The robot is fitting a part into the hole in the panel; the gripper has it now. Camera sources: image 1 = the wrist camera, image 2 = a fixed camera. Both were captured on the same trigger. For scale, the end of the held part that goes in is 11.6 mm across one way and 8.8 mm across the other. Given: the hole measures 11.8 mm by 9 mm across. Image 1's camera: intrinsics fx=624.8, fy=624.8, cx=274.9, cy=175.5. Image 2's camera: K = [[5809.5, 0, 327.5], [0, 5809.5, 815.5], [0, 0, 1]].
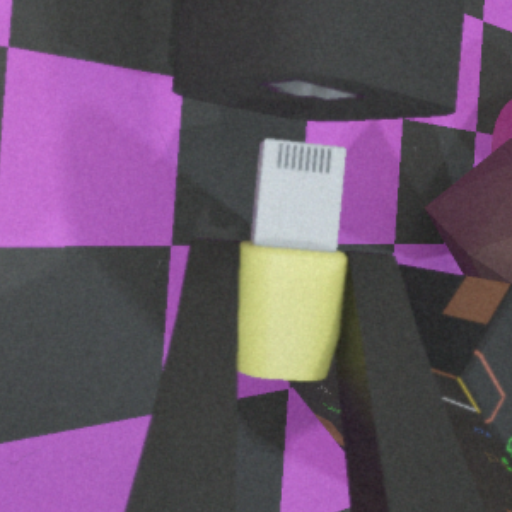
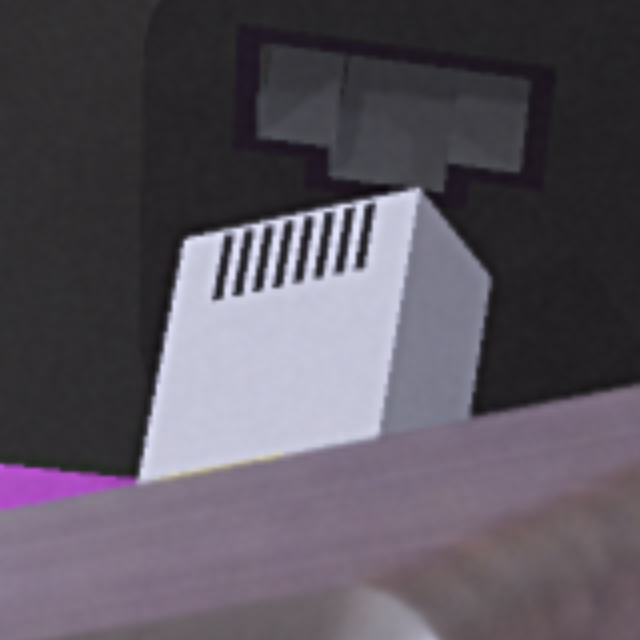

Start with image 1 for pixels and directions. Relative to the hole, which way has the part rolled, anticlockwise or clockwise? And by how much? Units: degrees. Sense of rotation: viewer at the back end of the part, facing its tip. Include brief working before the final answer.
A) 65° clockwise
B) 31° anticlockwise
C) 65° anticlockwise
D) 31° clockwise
Across its tip, its midline runs from (262, 140) to (340, 148)
Matched to the hole, that would run from (270, 139) to (330, 149)
So it's rolled about 31° anticlockwise
Answer: B
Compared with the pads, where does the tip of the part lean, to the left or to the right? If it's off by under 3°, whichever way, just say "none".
none
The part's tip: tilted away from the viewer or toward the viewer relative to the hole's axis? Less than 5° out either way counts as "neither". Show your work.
If it were straight, the part would be seen about 85° from end-on
It's seen about 85° from end-on
Its back end leans 85 - 85 = 0°
Answer: neither
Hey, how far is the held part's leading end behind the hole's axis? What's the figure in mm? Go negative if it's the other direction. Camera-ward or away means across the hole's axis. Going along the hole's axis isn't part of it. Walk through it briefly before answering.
Image 1: tip at (301, 144), hole at (313, 90)
Image 2: tip at (338, 254), hole at (392, 108)
Let g be the gap along the axis, d the offset away from image 1's camera, and s the offset to the right in image 1
s ≈ -0.9 mm
In image 1 it looks 7.9 mm out along the axis: 0.98 g + 0.18 d = 7.9
In image 2 it looks -1.2 mm across the axis (right is positive): 0.69 d + 0.72 s = -1.2
Solving: g = 8.2 mm, d = -0.8 mm
Answer: -0.8
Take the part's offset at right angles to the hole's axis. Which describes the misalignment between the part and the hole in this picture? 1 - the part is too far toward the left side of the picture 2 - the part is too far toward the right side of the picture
1
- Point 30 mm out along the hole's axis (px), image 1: (293, 293)
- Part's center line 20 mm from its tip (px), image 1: (288, 281)
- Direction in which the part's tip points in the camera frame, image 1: [0.10, -0.99, 0.04]
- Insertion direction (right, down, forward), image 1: [0.10, -0.99, 0.04]
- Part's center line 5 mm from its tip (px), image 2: (322, 348)
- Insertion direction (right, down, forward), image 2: [0.14, -0.85, 0.50]
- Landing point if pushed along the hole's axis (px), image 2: (364, 103)
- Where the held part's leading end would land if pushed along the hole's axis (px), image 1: (307, 88)
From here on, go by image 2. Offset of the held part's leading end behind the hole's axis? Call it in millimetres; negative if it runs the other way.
0.0
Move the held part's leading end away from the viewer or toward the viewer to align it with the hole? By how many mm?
0.0 mm
